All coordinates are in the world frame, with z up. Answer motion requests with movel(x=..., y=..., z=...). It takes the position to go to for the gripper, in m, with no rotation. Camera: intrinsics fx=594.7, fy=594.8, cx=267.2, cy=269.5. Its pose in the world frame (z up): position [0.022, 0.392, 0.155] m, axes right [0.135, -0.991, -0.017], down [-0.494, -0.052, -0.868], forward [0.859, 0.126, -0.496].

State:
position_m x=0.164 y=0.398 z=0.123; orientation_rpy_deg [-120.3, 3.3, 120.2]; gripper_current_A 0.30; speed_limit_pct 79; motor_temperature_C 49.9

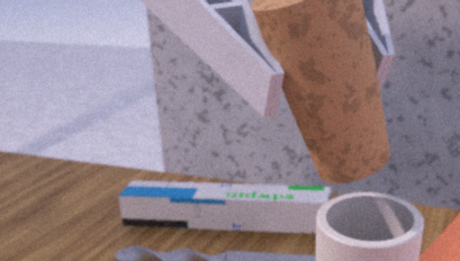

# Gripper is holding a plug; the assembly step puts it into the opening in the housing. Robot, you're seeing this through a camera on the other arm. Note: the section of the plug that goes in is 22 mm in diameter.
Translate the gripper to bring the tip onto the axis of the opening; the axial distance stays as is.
movel(x=0.159, y=0.393, z=0.122)

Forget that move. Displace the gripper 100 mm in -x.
movel(x=0.064, y=0.398, z=0.123)
